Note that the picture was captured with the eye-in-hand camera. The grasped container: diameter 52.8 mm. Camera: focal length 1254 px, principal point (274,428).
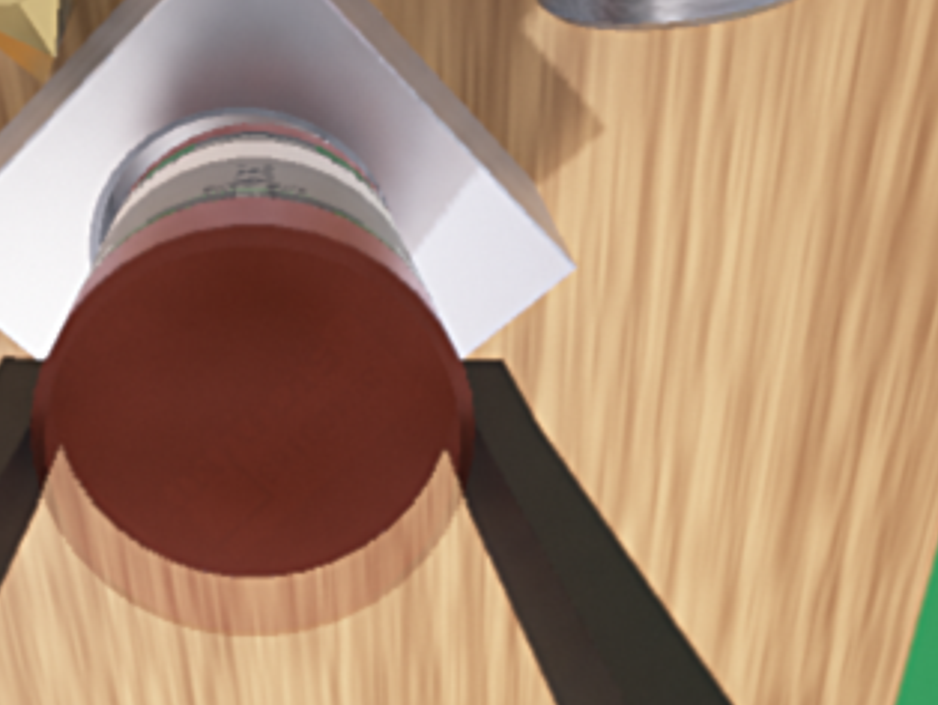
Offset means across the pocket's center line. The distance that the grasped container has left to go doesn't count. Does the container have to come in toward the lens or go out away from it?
out
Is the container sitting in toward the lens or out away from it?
in
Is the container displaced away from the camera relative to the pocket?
No
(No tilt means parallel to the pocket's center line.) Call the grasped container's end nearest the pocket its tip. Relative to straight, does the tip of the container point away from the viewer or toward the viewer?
away
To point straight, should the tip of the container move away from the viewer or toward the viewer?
toward
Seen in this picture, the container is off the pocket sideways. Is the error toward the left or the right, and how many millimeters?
Toward the right, 2.4 mm
